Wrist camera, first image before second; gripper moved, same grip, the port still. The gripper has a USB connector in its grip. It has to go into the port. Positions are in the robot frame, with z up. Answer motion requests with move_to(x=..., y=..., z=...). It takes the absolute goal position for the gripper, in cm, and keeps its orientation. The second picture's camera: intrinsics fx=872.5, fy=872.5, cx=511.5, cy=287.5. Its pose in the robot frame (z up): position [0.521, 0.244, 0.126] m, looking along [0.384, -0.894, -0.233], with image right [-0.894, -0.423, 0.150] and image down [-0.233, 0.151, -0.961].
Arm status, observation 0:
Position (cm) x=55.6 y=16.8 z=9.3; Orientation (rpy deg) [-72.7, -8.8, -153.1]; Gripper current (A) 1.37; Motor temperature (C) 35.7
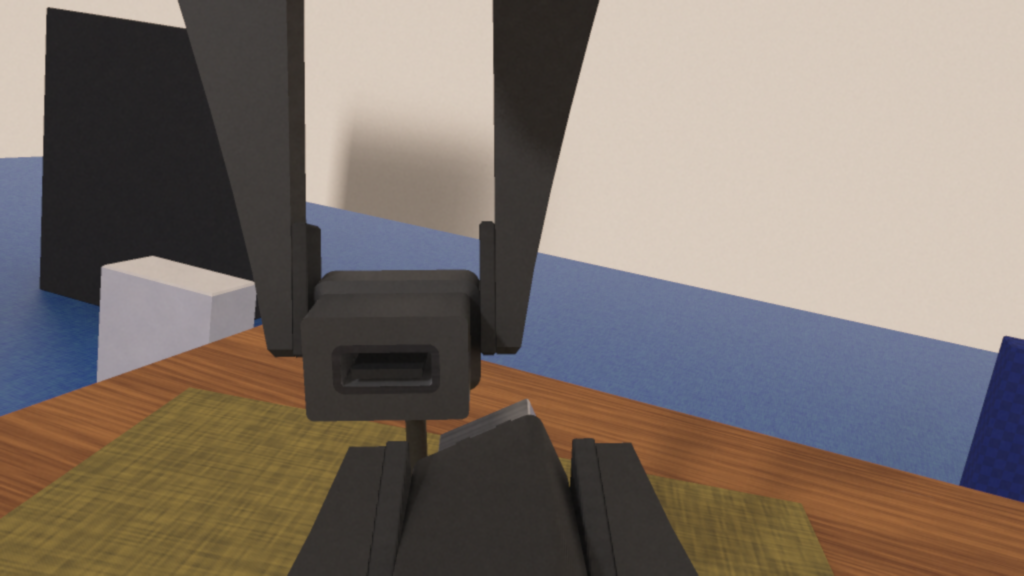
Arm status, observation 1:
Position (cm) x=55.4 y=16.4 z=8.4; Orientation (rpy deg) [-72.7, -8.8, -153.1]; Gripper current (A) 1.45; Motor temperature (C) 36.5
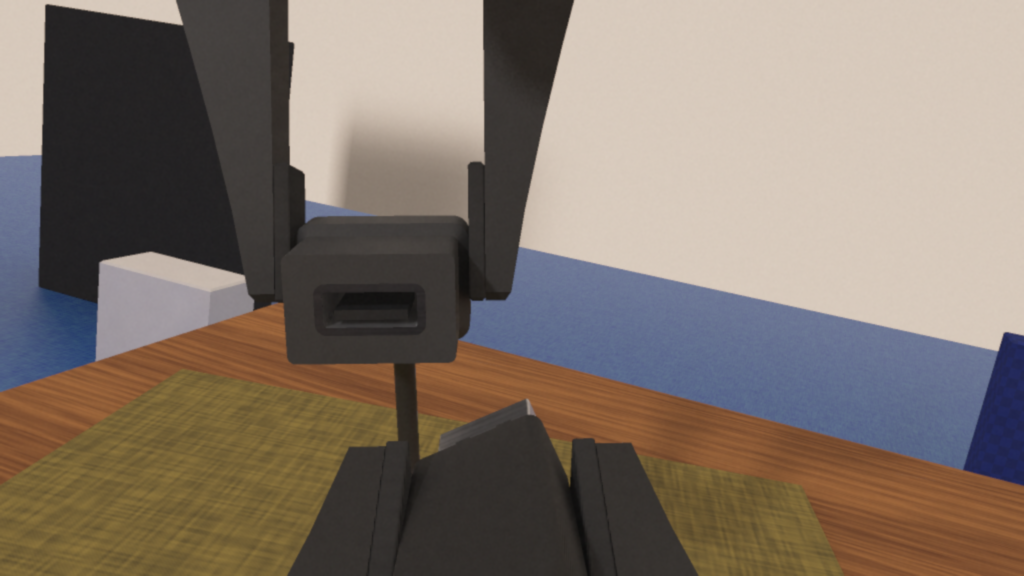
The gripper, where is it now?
x=55.4 y=16.4 z=8.4
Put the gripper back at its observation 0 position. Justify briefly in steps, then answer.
Now at x=55.4 y=16.4 z=8.4
Move by x=0.2 y=0.4 z=0.9
x: 55.4 + 0.2 = 55.6
y: 16.4 + 0.4 = 16.8
z: 8.4 + 0.9 = 9.3
Final answer: move_to(x=55.6, y=16.8, z=9.3)
